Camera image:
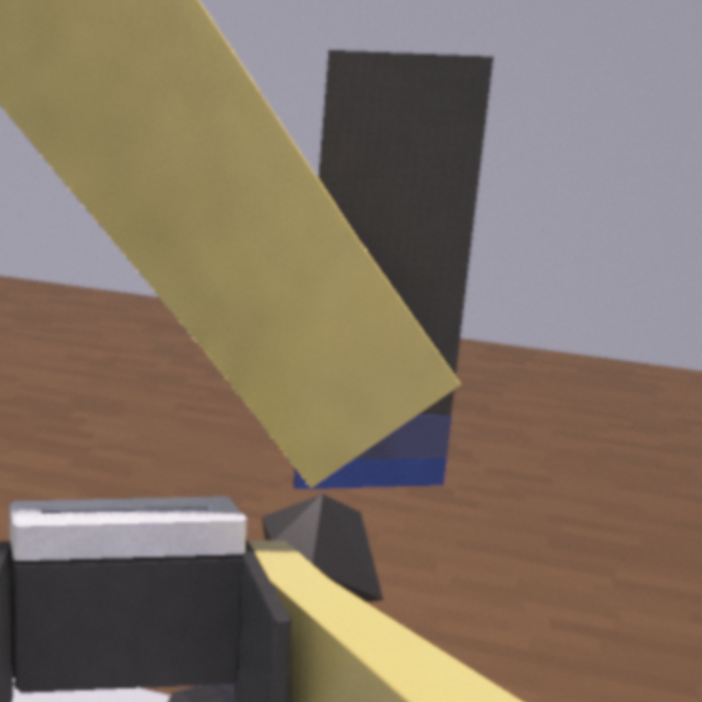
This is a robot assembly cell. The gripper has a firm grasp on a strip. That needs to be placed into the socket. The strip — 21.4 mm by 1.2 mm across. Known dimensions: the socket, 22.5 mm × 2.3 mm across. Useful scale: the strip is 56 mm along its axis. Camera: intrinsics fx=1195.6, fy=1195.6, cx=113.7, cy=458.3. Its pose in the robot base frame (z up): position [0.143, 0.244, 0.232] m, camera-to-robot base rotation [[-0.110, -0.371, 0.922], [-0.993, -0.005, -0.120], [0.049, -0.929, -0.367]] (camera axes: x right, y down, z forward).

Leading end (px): (368, 486)
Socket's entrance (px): (126, 508)
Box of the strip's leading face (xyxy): [292, 482, 443, 489]
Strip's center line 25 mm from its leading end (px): (386, 305)
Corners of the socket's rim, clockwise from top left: (41, 508), (208, 504), (211, 509), (42, 513)
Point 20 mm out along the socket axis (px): (129, 359)
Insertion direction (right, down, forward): [-0.02, 0.97, 0.24]
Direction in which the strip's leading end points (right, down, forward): [-0.03, 0.95, 0.30]
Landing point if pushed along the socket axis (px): (367, 500)

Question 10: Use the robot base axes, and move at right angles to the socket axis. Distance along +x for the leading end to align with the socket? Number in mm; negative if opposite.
-2.0

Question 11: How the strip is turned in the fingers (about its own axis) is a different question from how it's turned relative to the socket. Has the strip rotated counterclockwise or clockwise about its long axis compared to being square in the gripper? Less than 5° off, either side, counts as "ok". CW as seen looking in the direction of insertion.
Counterclockwise

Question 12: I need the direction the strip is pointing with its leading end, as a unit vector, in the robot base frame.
[-0.08, -0.01, -1.00]

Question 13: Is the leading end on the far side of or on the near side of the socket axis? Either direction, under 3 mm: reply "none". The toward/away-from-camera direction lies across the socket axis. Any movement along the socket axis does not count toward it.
Far side

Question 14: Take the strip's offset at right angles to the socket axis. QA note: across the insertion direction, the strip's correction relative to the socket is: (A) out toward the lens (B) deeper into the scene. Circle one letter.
A

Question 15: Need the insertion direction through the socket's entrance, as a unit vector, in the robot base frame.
[-0.13, -0.02, -0.99]

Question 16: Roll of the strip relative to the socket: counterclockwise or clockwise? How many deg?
Counterclockwise, 2.4°

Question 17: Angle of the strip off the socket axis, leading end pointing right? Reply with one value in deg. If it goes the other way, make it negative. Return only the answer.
-1.3

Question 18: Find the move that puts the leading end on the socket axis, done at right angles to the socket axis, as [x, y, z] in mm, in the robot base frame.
[-2.0, 33.7, -0.4]

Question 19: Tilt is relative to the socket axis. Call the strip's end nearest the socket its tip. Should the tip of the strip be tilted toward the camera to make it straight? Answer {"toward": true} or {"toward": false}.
{"toward": true}

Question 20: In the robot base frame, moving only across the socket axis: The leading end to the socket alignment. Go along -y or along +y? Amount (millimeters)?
+y, 33.7 mm
